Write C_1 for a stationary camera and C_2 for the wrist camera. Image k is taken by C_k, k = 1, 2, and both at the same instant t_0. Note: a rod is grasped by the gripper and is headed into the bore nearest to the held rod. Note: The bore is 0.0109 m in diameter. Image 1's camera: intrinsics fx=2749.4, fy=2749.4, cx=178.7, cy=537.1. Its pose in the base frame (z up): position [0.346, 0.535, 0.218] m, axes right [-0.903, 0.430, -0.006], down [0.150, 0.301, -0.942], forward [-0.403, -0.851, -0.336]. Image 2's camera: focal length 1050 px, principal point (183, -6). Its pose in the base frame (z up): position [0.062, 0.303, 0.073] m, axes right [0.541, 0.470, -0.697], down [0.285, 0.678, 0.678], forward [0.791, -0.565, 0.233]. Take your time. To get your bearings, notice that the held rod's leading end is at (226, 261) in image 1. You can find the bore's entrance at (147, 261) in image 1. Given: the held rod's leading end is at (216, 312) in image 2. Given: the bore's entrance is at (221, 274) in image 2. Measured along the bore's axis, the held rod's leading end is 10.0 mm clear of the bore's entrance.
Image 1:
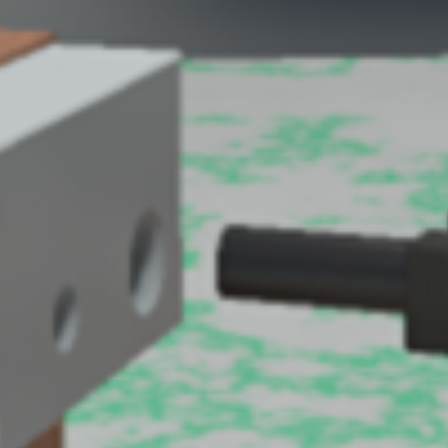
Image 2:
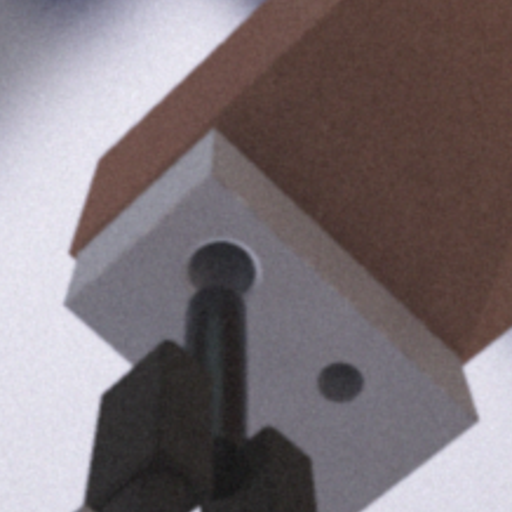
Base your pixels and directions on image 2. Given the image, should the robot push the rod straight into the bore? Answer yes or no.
Yes. It's lined up and straight, so slide it straight in.
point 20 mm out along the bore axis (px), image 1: (306, 274)
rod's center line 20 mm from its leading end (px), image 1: (388, 275)
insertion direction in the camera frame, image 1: [-0.95, -0.10, 0.31]
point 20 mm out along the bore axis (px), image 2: (218, 349)
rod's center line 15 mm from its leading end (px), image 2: (214, 373)
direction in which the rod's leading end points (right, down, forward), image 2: [0.05, -0.26, 0.96]
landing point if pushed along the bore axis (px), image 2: (218, 277)
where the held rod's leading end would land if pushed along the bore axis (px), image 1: (147, 255)
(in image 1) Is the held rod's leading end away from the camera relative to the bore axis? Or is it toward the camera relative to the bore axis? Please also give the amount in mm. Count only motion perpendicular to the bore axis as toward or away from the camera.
0 mm
